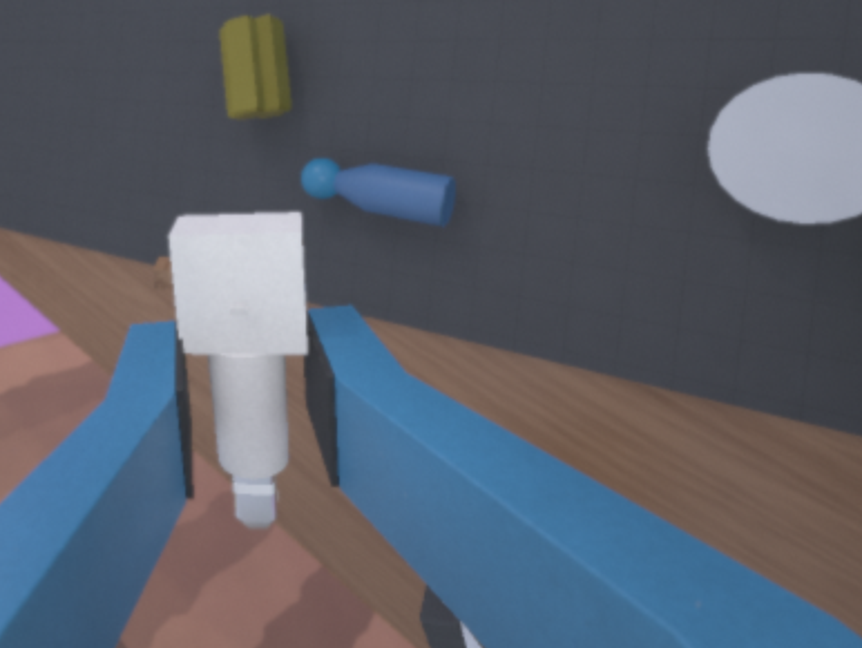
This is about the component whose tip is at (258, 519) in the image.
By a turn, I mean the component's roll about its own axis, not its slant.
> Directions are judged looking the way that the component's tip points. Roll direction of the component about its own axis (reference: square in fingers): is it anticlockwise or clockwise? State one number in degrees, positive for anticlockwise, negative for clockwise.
-10

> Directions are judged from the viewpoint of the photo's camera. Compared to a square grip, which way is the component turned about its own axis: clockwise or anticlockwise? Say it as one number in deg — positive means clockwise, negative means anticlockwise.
10
